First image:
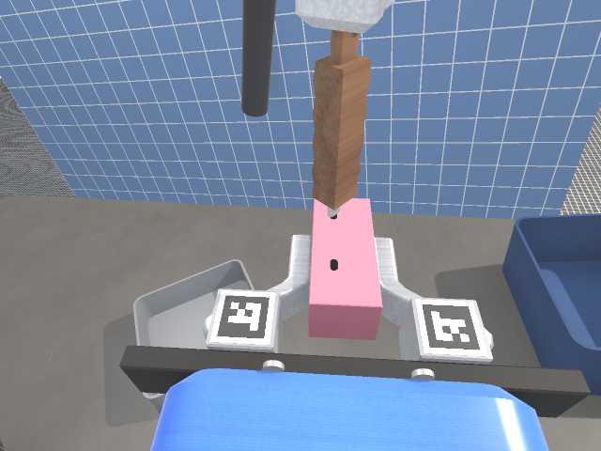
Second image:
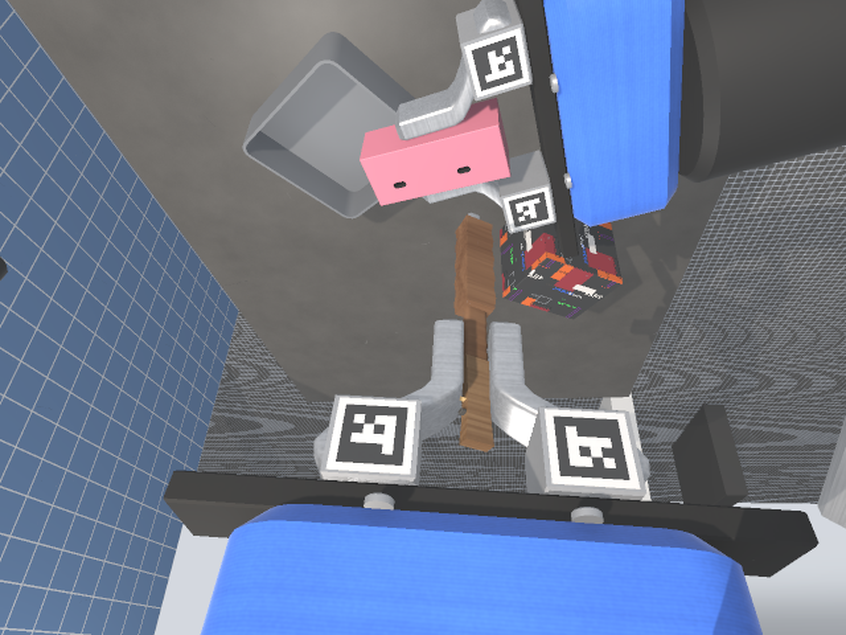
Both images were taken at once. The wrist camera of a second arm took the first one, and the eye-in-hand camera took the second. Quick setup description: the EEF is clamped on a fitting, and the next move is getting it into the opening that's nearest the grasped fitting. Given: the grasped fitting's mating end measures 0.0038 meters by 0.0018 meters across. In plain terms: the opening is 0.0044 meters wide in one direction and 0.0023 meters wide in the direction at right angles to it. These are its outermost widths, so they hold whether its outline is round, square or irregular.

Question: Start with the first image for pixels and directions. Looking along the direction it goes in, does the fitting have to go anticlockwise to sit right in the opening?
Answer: Yes

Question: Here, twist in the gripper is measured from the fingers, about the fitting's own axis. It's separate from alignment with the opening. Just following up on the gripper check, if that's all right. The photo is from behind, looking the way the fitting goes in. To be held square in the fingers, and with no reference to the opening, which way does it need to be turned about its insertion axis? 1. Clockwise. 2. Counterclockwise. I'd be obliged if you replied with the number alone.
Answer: 2

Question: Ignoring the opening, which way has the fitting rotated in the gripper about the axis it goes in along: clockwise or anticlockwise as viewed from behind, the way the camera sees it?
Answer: clockwise

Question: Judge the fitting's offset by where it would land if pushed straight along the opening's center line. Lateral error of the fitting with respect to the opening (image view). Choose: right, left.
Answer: Left

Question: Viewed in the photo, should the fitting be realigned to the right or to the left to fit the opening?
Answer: Right

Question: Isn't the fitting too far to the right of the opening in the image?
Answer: No

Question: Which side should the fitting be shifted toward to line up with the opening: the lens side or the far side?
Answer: the far side

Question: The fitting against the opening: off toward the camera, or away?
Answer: toward the camera
